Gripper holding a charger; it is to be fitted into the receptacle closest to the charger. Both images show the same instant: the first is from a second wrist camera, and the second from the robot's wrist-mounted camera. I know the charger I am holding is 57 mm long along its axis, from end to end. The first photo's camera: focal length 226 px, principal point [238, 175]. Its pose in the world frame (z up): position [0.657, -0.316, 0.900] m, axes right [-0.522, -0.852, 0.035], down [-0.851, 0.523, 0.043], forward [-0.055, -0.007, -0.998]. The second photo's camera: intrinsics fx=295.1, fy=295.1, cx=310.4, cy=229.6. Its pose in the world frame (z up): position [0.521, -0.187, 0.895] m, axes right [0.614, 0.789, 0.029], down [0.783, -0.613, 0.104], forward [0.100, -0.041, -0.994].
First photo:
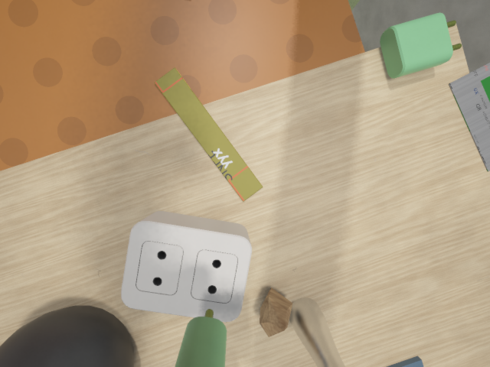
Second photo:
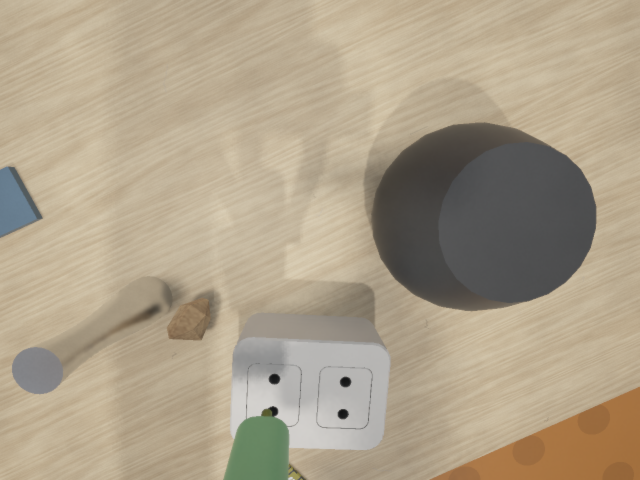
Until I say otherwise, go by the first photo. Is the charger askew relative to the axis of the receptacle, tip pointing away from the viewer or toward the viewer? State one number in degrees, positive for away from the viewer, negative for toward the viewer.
-4
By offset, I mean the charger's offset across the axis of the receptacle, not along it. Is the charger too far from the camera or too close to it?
Too far from the camera, by 9 mm.
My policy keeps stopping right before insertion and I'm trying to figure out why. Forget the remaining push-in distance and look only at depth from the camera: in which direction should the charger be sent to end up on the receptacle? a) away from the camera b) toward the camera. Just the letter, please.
b
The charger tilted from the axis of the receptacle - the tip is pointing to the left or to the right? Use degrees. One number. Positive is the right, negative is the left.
+1
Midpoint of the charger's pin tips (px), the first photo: [206, 328]
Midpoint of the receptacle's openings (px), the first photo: [214, 276]
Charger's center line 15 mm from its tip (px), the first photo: [202, 352]
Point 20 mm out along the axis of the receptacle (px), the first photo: [212, 292]
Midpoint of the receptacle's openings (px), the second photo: [273, 395]
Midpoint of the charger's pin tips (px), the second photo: [265, 435]
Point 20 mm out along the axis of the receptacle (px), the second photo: [269, 422]
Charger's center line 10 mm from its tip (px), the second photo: [262, 454]
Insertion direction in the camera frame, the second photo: [-0.03, -0.10, 0.99]
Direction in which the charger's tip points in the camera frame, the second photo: [-0.05, -0.04, 1.00]
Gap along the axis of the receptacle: 3.8 cm
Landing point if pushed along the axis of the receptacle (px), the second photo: [274, 379]
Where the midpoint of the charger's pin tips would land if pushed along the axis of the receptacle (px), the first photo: [212, 289]
